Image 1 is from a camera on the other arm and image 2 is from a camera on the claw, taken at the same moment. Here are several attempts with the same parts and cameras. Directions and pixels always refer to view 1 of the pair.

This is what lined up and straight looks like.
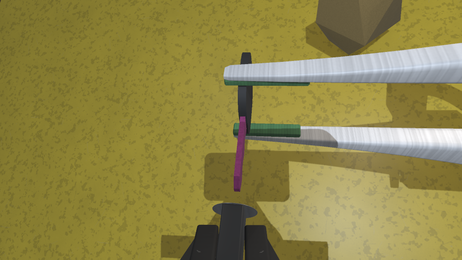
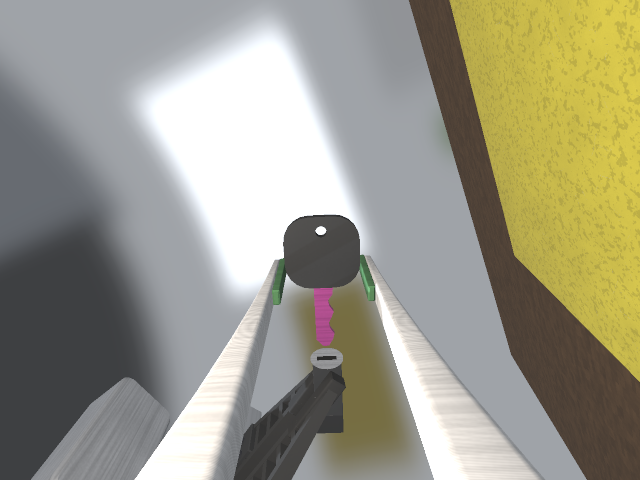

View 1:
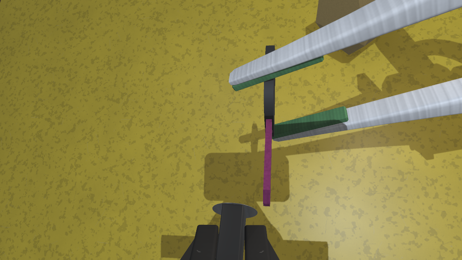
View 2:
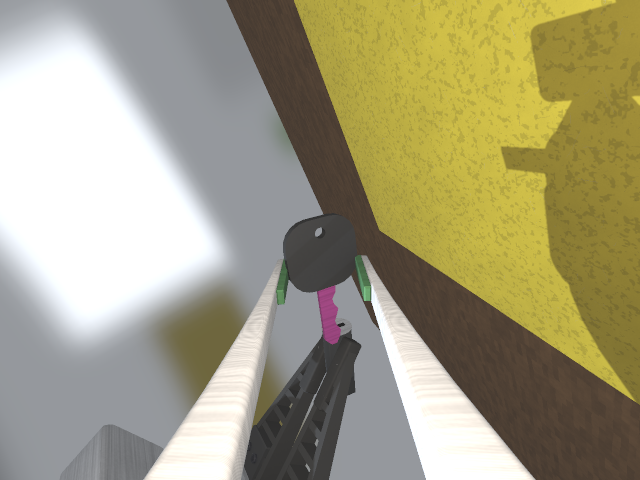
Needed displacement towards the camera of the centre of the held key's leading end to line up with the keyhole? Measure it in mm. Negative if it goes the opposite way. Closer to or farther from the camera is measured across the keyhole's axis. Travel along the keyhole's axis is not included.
-6.9
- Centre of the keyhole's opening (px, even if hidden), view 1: (234, 211)
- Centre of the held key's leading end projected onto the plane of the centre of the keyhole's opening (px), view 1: (266, 205)
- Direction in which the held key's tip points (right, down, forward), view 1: [-0.10, 0.85, -0.52]

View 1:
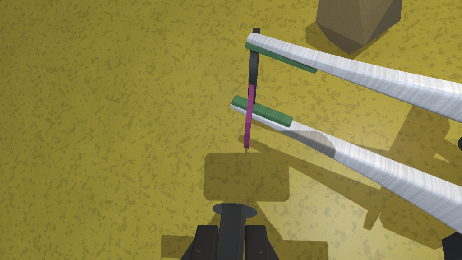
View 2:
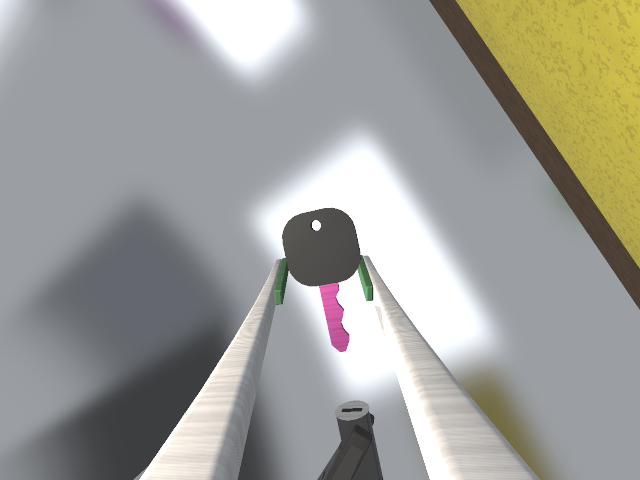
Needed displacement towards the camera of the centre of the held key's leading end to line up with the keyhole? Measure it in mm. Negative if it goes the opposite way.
1.7
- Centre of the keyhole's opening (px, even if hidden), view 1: (234, 211)
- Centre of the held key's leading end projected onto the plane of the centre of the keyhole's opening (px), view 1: (240, 213)
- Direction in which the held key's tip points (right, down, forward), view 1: [-0.12, 0.82, -0.56]

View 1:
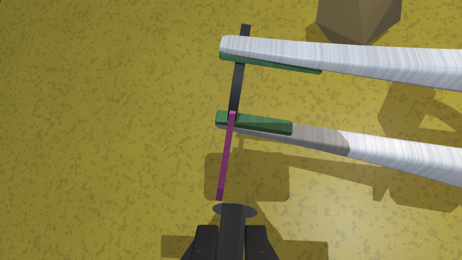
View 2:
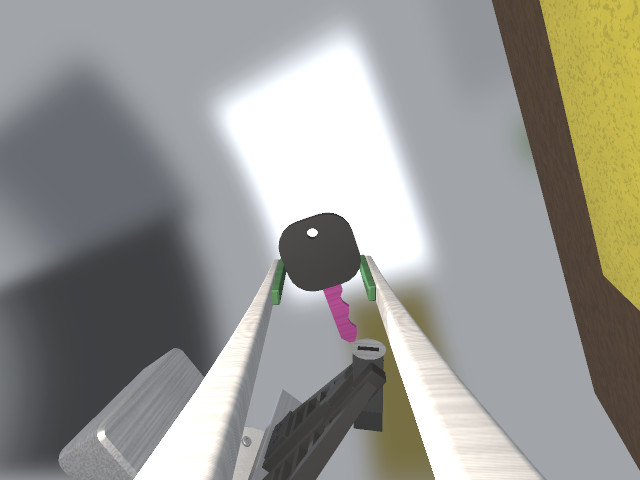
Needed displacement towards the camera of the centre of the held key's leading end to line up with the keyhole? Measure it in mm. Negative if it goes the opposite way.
-5.8
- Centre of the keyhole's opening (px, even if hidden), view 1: (234, 211)
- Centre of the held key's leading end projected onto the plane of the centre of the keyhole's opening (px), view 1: (218, 202)
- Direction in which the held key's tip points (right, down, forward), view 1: [-0.15, 0.94, -0.30]

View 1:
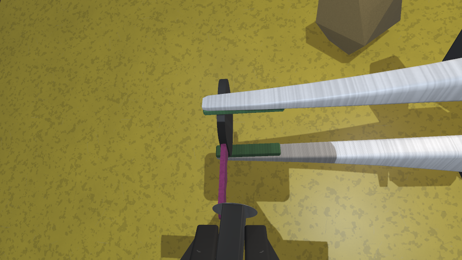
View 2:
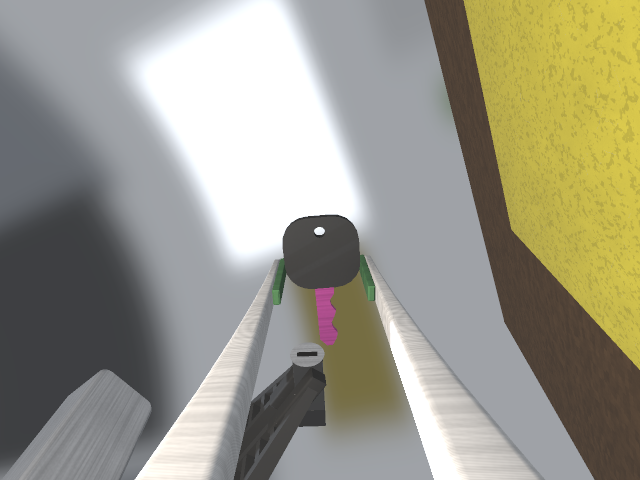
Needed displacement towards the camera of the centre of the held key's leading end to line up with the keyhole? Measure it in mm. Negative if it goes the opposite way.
9.7
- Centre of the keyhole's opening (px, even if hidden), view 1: (234, 211)
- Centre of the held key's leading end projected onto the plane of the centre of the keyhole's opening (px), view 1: (221, 219)
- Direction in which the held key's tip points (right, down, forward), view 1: [-0.02, 0.84, -0.53]
